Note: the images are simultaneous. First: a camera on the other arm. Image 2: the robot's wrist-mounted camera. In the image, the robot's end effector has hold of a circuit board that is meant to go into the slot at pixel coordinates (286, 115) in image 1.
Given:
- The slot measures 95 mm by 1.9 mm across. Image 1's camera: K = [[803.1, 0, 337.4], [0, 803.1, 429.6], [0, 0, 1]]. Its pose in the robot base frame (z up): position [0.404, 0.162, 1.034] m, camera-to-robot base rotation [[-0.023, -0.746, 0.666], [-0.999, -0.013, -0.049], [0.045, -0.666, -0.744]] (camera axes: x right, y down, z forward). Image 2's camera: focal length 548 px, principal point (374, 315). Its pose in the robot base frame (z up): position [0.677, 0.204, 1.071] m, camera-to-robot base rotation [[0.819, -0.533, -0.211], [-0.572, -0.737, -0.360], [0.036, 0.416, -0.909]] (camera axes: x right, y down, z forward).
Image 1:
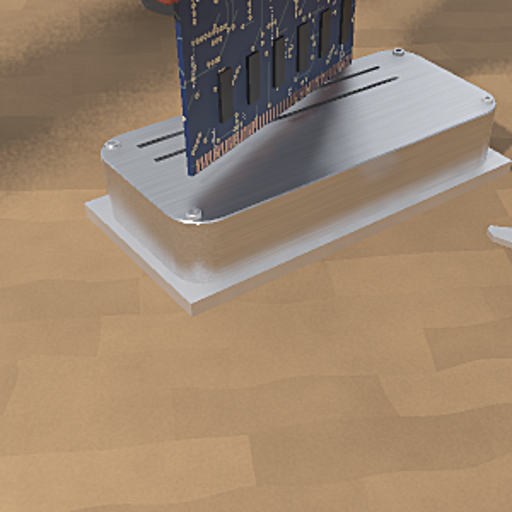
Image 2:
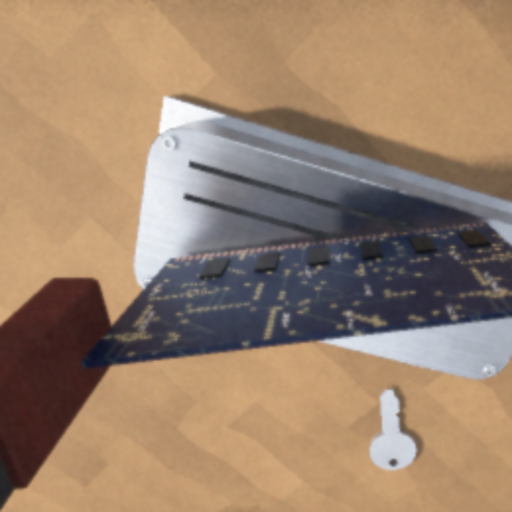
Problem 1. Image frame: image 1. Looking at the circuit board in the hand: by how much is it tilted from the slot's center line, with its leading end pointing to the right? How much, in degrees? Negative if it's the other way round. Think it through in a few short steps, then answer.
Leading end at (279, 113)
30 mm back along its center line: (279, 9)
If it were straight, that would be at (278, 11)
The difference has a component of 1.1 px to the right
At about 3.54 px/mm, that's 1.1 / 3.54 = 0.3 mm
Its rear end leans asin(0.3 / 30) = 1° that way, so its leading end points to the left
Answer: -1
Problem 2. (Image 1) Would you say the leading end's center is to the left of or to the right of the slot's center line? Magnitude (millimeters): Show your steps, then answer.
Leading end at (279, 113), slot at (286, 115)
Gap along the axis ≈ 2.1 mm
Pushed straight in, it lands at (279, 119)
Its miss has a component of 7.0 px to the left
Scale that way ≈ 3.2 px/mm
Offset = 7.0 / 3.2 = 2.2 mm
Answer: 2.2 mm left
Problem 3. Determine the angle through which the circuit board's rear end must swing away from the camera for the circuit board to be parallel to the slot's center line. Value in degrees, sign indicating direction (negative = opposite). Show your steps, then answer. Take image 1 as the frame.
Leading end at (279, 113)
30 mm back along its center line: (279, 9)
If it were straight, that would be at (278, 11)
The difference has a component of 1.8 px further from the camera
At about 1.41 px/mm, that's 1.8 / 1.41 = 1.3 mm
Its rear end leans asin(1.3 / 30) = 2° that way, so its leading end points nearer to the camera
Answer: -2
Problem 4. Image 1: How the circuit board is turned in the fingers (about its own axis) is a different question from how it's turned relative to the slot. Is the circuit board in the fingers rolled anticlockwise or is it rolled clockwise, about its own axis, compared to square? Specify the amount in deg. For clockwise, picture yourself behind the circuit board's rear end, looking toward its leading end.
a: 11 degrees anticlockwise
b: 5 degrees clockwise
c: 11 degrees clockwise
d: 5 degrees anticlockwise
d
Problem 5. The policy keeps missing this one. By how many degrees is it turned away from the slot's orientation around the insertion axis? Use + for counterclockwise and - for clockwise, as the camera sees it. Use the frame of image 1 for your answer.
22°
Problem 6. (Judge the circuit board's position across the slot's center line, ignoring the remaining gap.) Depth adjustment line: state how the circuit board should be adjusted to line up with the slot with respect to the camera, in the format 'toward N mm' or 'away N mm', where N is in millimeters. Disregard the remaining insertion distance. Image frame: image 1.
away 2.9 mm
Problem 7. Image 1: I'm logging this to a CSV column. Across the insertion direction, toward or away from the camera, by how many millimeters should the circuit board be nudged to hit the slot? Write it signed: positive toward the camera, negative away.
-2.9
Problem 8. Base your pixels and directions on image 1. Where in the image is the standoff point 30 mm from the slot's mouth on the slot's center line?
(286, 15)
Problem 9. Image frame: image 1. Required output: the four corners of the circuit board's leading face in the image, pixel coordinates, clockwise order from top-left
(193, 172), (344, 65), (348, 66), (198, 173)
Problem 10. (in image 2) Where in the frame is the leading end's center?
(329, 242)
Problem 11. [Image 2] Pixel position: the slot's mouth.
(342, 240)
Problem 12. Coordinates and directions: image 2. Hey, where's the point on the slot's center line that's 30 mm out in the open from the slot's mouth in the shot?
(340, 275)
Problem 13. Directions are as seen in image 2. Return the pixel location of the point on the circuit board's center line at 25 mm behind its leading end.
(330, 269)
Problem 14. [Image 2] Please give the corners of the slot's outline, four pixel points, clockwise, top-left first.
(191, 194), (482, 276), (480, 282), (190, 201)
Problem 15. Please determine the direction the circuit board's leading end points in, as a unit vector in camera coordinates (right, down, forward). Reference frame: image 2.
[-0.08, -0.40, 0.91]
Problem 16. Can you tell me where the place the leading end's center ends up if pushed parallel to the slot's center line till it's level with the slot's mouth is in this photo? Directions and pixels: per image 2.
(330, 240)
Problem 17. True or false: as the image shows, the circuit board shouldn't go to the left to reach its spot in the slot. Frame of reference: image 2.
True
